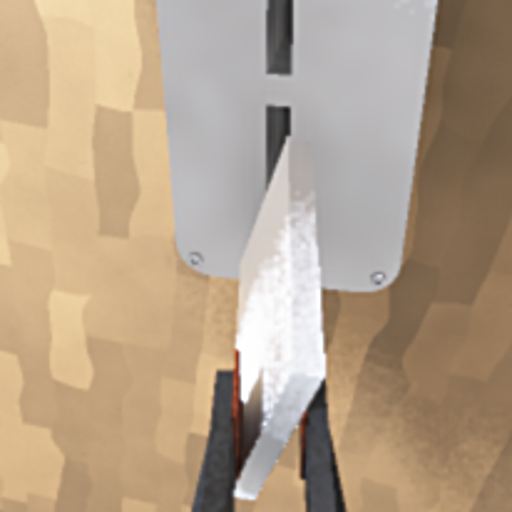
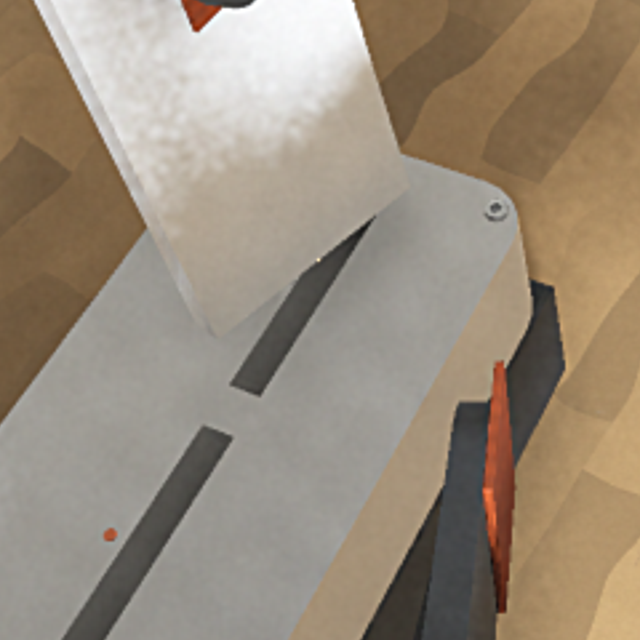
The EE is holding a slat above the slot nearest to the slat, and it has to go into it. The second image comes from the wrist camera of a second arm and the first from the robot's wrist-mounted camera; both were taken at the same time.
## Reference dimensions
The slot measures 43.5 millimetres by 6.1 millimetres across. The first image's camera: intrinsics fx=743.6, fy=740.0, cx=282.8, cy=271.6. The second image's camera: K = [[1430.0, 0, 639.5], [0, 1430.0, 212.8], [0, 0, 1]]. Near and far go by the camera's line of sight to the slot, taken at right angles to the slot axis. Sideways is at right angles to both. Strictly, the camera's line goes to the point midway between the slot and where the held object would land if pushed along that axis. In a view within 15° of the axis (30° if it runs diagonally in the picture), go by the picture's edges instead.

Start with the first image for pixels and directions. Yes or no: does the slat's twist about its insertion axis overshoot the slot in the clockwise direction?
Yes
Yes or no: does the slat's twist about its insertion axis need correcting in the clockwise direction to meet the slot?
No
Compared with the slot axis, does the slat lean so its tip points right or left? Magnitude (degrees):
11 degrees left
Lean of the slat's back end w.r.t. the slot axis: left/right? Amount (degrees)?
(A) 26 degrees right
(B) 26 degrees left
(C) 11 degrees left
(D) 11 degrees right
D
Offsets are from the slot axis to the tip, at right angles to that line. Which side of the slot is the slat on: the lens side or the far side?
the far side
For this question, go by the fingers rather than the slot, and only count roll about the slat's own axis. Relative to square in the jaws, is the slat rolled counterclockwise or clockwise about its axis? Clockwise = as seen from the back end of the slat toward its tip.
Clockwise
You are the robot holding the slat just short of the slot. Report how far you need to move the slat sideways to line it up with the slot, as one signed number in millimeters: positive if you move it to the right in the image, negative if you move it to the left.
-0.8 mm
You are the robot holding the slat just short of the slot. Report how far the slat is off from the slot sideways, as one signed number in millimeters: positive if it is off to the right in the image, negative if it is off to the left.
+0.8 mm
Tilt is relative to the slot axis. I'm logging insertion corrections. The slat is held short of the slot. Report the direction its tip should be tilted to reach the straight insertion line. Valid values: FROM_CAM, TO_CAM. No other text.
FROM_CAM
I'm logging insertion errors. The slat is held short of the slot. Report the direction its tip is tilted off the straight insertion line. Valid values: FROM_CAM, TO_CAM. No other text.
TO_CAM
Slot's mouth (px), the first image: (277, 185)
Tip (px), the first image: (273, 206)
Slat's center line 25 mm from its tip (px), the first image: (272, 275)
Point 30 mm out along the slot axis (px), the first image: (255, 249)
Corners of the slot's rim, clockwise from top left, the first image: (266, 105), (290, 107), (286, 255), (265, 252)
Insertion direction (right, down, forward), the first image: [0.16, -0.58, 0.80]
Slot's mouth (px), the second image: (311, 287)
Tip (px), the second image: (308, 254)
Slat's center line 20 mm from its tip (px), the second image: (273, 166)
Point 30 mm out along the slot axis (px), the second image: (269, 183)
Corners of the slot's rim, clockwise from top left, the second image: (357, 188), (386, 198), (260, 397), (228, 385)
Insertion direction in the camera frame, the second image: [0.03, 0.58, 0.81]
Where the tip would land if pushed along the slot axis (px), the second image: (317, 276)
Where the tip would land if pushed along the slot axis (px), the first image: (277, 193)
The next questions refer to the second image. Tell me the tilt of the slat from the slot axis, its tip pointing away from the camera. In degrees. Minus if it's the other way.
-12
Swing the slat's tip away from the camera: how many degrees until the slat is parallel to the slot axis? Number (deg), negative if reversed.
12
